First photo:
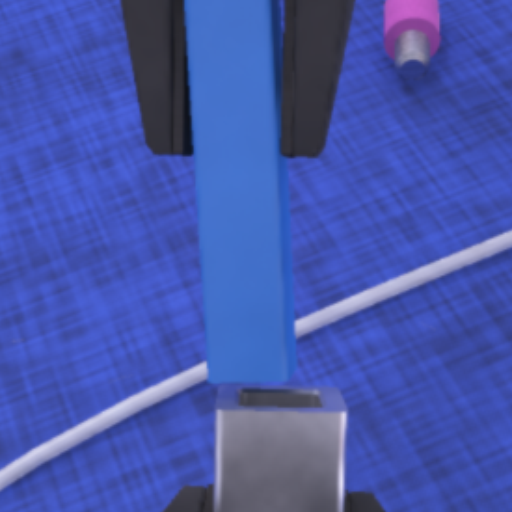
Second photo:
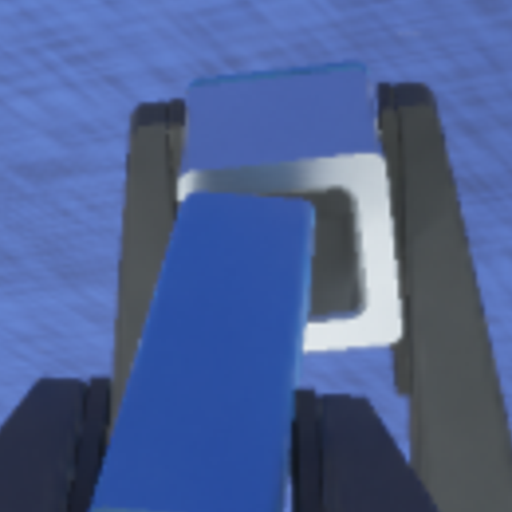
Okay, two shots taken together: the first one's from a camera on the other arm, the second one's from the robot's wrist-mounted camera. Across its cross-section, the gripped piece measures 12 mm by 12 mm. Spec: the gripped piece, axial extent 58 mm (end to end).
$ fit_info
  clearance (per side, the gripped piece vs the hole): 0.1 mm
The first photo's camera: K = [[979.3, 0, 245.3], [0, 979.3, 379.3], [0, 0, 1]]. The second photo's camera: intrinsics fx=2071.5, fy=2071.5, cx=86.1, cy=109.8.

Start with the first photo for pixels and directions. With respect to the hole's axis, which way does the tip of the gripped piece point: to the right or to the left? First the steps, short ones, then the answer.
Tip at (253, 374)
50 mm back along its center line: (234, 27)
If it were straight, that would be at (261, 26)
The difference has a component of 26.5 px to the left
At about 7.08 px/mm, that's 26.5 / 7.08 = 3.7 mm
Its rear end leans asin(3.7 / 50) = 4° that way, so its tip points to the right
=> right
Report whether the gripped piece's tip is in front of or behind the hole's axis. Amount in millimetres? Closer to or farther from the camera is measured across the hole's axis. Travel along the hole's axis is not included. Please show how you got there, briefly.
The first photo: tip at (253, 374), hole at (280, 397)
The second photo: tip at (245, 257), hole at (290, 258)
Let g be the gap along the axis, d the offset away from the first photo's camera, and s the offset to the right in the first photo
s ≈ -4.0 mm
In the first photo it looks 3.3 mm out along the axis: 0.98 g + 0.2 d = 3.3
In the second photo it looks -0.3 mm out along the axis: 0.37 g - 0.93 d - 0.04 s = -0.3
Solving: g = 3.0 mm, d = 1.7 mm
=> 1.7 mm behind
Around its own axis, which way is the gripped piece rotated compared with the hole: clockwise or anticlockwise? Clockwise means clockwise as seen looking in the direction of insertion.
clockwise
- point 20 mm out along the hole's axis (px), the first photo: (283, 263)
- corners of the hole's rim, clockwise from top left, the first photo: (239, 388), (318, 390), (324, 407), (238, 405)
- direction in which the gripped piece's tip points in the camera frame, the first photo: [0.05, 0.98, 0.18]
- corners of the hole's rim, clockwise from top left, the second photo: (216, 203), (351, 189), (363, 313), (232, 325)
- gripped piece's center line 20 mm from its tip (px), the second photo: (226, 350)
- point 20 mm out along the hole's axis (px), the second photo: (295, 348)
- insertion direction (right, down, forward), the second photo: [0.08, -0.31, 0.95]
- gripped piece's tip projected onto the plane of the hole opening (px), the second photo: (245, 244)
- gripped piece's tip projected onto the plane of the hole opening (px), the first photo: (253, 394)
